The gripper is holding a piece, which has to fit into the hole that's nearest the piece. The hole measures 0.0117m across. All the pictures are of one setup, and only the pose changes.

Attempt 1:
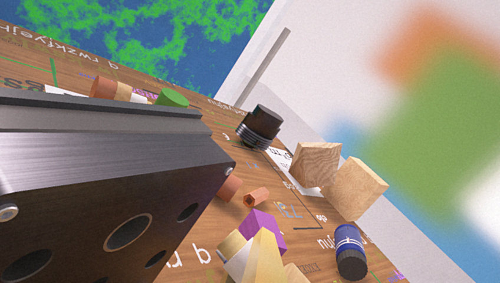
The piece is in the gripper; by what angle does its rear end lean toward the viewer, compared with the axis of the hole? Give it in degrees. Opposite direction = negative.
-11
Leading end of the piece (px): (226, 237)
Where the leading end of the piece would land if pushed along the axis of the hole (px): (195, 202)
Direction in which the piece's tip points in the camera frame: [-0.67, -0.71, 0.19]

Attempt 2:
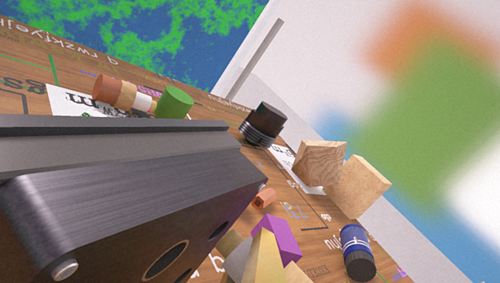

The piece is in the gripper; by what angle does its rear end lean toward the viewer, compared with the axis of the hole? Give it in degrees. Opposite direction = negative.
0
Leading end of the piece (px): (224, 237)
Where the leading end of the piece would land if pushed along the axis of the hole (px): (218, 231)
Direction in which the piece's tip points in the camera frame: [-0.69, -0.64, 0.32]

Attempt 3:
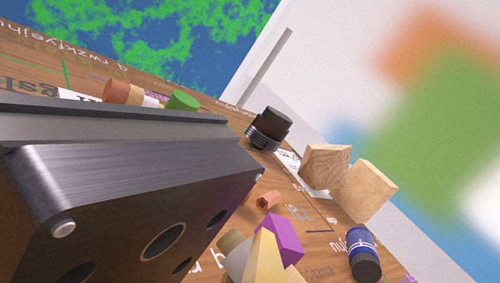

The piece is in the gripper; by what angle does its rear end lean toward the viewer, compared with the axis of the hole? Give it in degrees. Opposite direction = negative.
-3
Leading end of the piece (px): (226, 235)
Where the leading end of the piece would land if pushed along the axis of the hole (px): (213, 221)
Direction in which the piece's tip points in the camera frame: [-0.63, -0.69, 0.34]

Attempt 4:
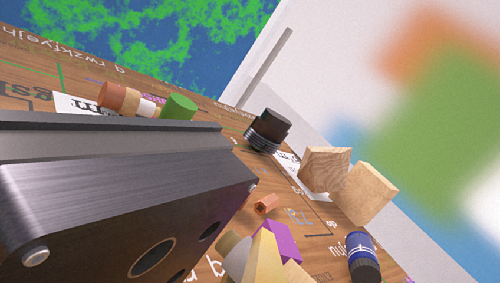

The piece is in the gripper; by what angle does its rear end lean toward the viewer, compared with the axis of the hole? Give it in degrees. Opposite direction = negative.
1
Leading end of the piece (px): (223, 238)
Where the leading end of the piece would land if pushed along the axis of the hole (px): (214, 227)
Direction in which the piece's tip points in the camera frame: [-0.71, -0.59, 0.37]

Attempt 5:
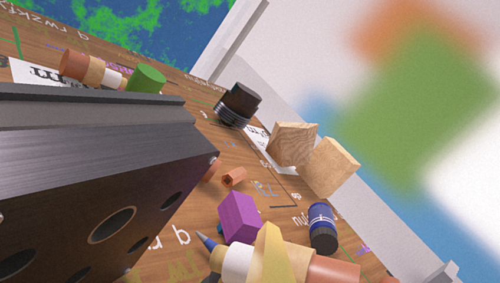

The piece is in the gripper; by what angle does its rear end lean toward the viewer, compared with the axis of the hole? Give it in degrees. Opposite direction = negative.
21
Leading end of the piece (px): (215, 257)
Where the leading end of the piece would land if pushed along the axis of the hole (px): (169, 204)
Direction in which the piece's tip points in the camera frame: [-0.92, -0.14, 0.36]

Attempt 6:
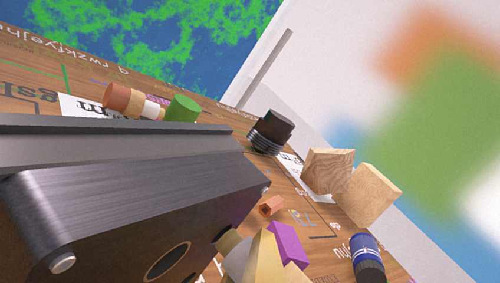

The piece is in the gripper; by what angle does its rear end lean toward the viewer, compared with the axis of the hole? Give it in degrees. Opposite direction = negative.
0
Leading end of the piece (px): (224, 237)
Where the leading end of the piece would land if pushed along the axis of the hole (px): (222, 234)
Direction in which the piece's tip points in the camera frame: [-0.68, -0.63, 0.36]

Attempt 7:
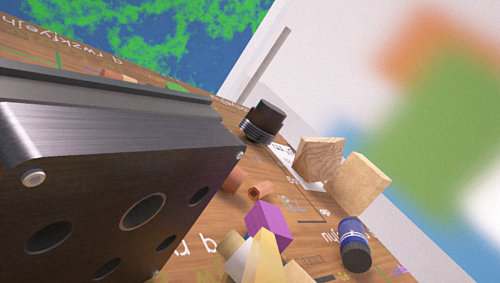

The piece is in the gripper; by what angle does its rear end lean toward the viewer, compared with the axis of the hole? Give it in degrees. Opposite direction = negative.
-6
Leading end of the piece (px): (224, 239)
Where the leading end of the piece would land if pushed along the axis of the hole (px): (192, 201)
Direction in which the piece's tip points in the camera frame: [-0.72, -0.64, 0.26]

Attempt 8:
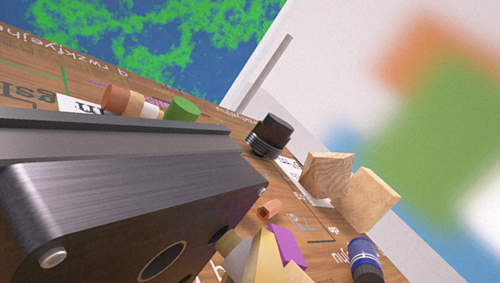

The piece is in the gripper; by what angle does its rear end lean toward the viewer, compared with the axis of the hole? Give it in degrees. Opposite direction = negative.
-1
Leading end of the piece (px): (224, 238)
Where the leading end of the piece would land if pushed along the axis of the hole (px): (220, 234)
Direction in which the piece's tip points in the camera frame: [-0.70, -0.62, 0.35]
